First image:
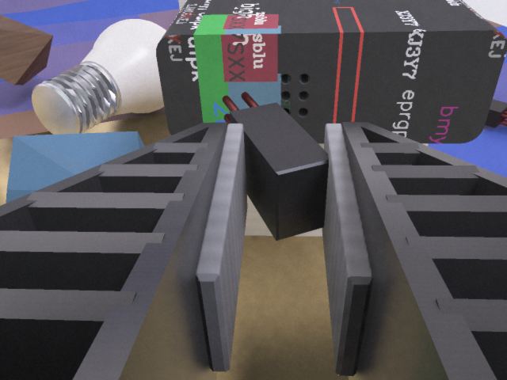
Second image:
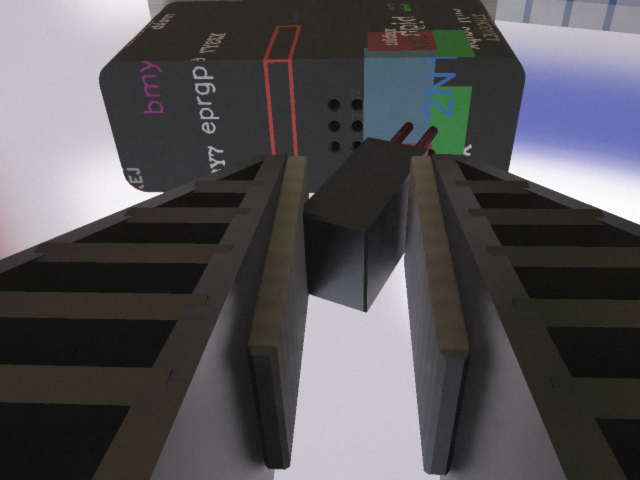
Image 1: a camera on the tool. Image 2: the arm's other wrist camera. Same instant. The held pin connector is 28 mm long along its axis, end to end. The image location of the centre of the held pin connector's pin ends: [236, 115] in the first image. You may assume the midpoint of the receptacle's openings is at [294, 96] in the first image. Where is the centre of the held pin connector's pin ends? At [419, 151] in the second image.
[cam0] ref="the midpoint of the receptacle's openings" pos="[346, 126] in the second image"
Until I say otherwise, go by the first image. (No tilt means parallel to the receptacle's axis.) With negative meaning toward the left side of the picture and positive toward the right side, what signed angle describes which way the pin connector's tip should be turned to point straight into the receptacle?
+23.7°
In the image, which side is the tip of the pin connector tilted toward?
Left
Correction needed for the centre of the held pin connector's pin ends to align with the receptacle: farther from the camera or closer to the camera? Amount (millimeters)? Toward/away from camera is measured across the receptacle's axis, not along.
1 mm closer
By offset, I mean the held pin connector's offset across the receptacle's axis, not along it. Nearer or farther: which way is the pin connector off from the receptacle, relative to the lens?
Farther
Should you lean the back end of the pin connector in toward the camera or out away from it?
away
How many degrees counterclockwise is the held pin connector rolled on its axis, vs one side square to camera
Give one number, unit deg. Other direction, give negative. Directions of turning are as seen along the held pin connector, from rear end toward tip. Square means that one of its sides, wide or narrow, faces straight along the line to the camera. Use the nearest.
-30.7
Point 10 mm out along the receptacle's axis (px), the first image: [295, 120]
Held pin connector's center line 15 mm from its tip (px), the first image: [267, 155]
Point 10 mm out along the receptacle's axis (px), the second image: [344, 157]
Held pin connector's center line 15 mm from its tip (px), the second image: [378, 203]
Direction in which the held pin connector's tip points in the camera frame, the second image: [0.46, -0.54, 0.70]
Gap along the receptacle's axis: 8 mm
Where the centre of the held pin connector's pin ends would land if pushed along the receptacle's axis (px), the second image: [415, 126]
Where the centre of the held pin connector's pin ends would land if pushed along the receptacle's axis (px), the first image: [240, 96]
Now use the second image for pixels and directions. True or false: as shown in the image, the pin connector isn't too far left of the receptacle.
True
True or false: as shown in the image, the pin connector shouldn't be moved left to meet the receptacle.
False
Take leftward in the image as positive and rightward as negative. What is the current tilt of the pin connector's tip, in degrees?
-23.8°
